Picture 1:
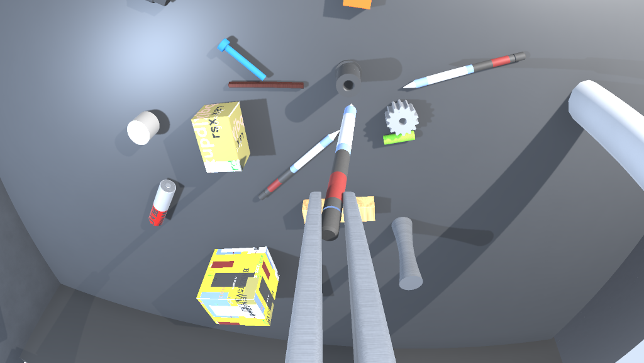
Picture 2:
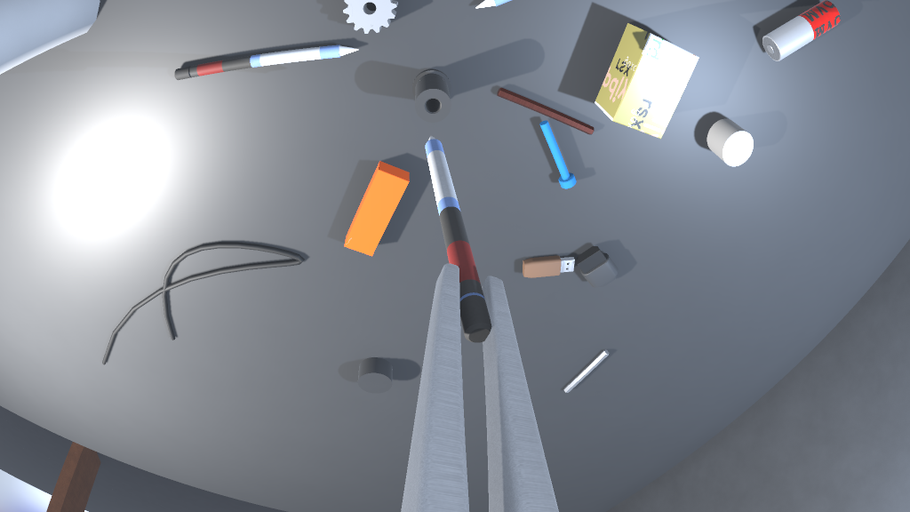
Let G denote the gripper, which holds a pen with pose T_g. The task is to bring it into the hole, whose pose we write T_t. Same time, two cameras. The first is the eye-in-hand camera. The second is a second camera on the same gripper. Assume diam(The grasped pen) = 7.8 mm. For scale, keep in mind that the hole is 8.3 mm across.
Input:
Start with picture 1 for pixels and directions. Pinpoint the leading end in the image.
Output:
(351, 104)
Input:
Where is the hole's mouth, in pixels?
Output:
(348, 85)
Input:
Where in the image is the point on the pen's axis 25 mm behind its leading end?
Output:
(348, 119)
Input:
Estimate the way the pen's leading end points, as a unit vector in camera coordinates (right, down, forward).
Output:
[0.14, -0.57, 0.81]
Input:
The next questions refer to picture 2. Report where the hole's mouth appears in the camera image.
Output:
(433, 105)
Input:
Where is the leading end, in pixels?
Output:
(431, 136)
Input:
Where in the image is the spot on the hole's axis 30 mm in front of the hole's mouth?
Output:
(434, 125)
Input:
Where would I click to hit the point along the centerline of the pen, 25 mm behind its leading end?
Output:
(436, 159)
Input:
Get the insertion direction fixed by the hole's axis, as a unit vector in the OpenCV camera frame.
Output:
[-0.08, -0.60, 0.80]
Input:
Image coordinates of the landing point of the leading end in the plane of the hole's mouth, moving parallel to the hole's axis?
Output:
(429, 107)
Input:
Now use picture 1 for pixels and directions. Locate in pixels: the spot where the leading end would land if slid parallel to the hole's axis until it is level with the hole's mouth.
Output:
(350, 84)
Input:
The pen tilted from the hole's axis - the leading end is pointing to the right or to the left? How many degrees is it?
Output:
5 degrees right
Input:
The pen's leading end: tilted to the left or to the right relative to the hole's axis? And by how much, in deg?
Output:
5 degrees right
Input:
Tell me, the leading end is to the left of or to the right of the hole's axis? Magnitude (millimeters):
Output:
2 mm right
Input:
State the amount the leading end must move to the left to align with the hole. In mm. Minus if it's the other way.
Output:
+2
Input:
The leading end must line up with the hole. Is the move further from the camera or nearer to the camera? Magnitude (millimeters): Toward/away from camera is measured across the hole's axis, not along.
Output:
1 mm further
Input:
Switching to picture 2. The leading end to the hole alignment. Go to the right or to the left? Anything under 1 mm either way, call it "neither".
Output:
right
